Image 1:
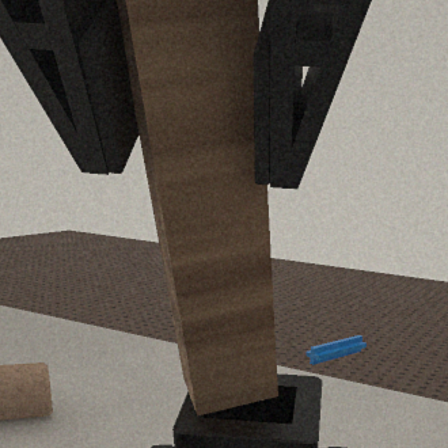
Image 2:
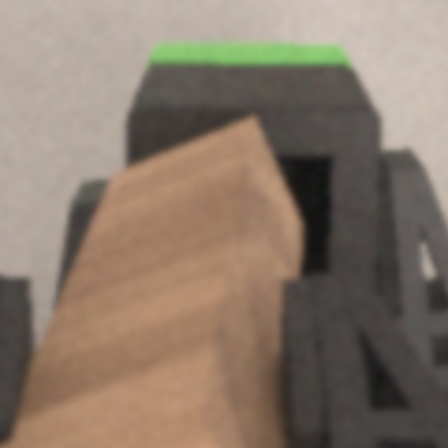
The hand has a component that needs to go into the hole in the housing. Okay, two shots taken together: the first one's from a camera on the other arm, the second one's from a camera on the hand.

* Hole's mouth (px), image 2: [252, 216]
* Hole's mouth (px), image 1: [252, 401]
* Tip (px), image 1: [229, 387]
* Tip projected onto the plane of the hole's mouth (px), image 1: [229, 394]
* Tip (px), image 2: [207, 198]
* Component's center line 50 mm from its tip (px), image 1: [195, 101]
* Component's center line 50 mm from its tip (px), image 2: [158, 408]
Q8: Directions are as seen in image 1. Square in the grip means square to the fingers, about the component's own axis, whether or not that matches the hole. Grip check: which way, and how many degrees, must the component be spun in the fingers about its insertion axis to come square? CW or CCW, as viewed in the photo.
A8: CW 24°
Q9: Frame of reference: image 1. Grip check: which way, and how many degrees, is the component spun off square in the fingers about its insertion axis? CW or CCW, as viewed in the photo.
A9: CCW 24°
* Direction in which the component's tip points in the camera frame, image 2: [0.07, -0.34, 0.94]
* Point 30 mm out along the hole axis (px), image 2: [256, 293]
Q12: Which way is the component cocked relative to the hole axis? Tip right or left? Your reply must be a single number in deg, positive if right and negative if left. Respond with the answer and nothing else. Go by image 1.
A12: 4
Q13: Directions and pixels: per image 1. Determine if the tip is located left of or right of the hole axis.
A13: Left
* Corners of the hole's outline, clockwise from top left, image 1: [216, 381], [297, 386], [292, 424], [203, 417]
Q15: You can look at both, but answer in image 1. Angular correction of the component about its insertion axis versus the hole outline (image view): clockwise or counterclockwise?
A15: clockwise
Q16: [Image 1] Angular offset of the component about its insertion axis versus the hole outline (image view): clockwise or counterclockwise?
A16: counterclockwise
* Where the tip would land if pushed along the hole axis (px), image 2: [207, 195]
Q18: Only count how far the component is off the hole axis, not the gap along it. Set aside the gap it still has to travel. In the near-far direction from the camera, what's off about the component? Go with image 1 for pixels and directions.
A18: It's too far from the camera.
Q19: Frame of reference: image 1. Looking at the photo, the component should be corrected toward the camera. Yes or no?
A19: Yes
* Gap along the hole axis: 1 mm
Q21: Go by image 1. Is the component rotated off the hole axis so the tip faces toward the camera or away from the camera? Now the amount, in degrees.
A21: Away, 5 degrees
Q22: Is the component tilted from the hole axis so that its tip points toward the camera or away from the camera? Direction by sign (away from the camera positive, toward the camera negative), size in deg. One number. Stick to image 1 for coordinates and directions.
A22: 5
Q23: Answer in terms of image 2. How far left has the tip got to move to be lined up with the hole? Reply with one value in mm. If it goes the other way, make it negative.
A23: -5
